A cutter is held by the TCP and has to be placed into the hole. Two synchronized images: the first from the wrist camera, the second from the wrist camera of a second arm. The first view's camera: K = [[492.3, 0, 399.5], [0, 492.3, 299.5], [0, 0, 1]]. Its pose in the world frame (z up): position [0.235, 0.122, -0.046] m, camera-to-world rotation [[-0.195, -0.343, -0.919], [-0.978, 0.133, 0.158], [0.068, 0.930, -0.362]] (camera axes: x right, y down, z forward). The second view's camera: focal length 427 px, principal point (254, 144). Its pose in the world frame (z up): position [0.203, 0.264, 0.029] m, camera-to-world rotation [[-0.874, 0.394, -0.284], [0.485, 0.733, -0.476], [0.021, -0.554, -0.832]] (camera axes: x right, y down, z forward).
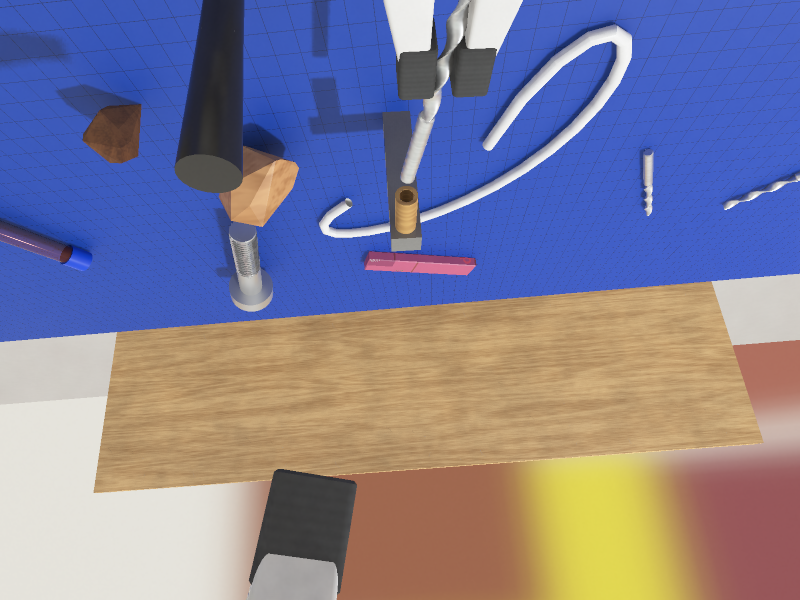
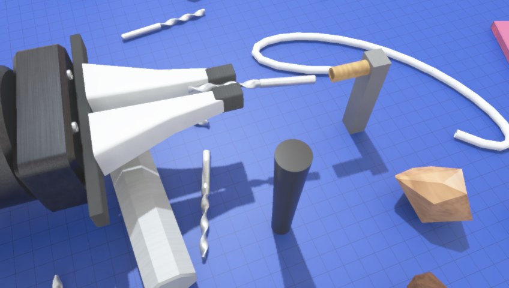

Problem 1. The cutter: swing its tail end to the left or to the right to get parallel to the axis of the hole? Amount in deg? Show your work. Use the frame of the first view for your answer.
Leading end at (406, 178)
50 mm back along its center line: (443, 65)
If it were straight, that would be at (410, 62)
The difference has a component of 32.8 px to the right
At about 3.9 px/mm, that's 32.8 / 3.9 = 8.4 mm
Its tail end leans asin(8.4 / 50) = 10° that way, so its leading end points to the left
Answer: Left, 10 degrees

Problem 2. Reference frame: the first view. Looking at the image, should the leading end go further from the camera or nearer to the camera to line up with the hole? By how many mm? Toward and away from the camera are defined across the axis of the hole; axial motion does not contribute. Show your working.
The first view: leading end at (406, 178), hole at (406, 195)
The second view: leading end at (315, 79), hole at (331, 75)
Let g be the gap along the axis, d the offset away from the first view's camera, and s the offset to the right in the first view
s ≈ -0.1 mm
In the first view it looks 5.9 mm out along the axis: 0.55 g + 0.84 d = 5.9
In the second view it looks 9.4 mm out along the axis: 0.92 g + 0.32 d + 0.21 s = 9.4
Solving: g = 10.1 mm, d = 0.4 mm
Answer: Nearer, 0.4 mm
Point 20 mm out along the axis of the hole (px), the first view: (407, 161)
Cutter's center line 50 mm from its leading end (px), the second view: (225, 86)
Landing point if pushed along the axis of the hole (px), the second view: (331, 75)
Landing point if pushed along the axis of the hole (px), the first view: (406, 194)
